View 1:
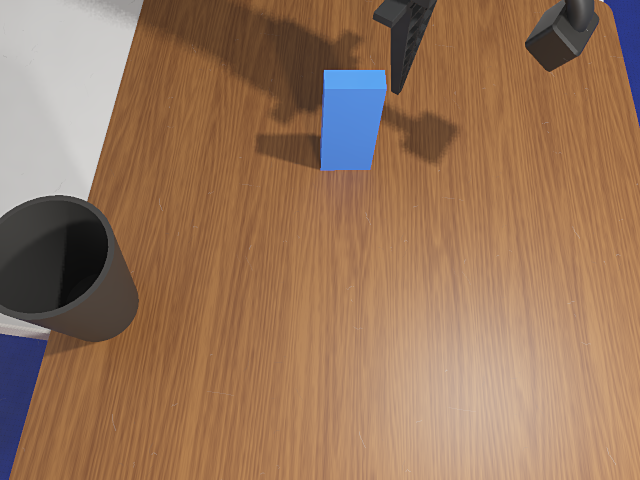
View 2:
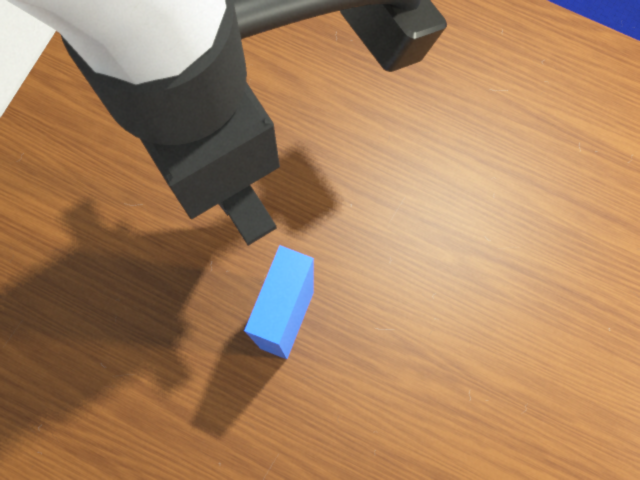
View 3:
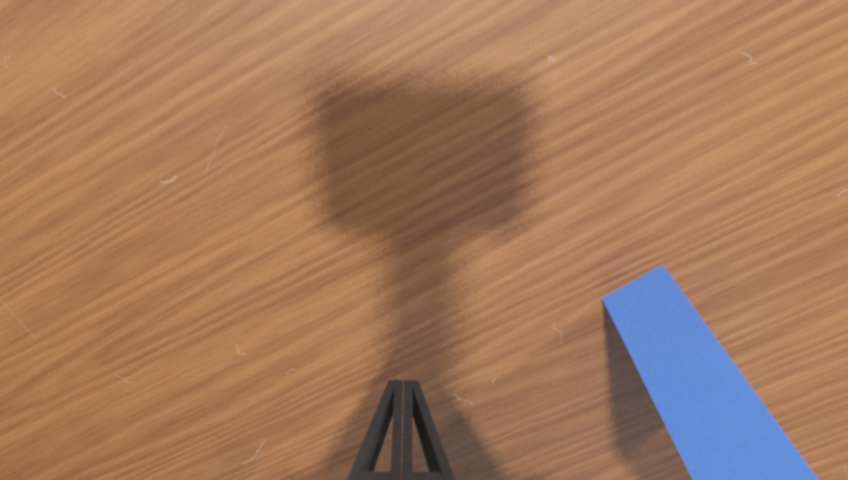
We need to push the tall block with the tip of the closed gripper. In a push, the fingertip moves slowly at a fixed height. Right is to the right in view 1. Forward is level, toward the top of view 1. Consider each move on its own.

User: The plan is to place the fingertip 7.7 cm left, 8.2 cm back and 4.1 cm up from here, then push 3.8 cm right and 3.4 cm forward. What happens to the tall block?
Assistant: It starts to tip over.

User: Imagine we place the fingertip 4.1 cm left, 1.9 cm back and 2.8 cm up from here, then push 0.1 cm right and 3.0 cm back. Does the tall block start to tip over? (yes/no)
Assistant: yes

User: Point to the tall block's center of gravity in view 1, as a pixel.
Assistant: [349, 125]
